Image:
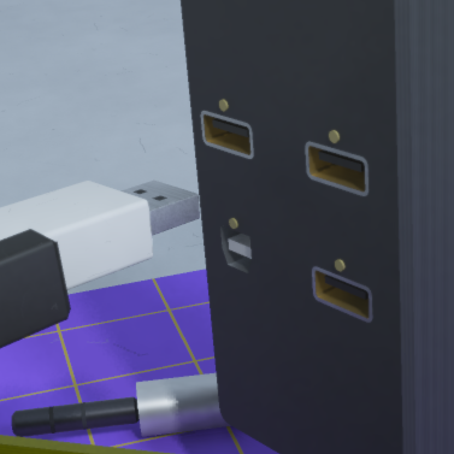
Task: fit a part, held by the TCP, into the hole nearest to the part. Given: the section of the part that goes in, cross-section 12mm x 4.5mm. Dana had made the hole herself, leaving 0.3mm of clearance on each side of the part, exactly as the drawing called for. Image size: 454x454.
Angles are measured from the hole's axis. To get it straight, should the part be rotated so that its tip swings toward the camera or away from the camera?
Toward the camera
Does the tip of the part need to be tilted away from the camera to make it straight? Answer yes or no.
no
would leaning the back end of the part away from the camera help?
yes
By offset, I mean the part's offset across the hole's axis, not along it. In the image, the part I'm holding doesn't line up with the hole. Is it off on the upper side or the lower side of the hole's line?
lower
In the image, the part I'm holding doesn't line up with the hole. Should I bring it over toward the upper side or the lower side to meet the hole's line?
upper
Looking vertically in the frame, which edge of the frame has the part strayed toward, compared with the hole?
The bottom edge
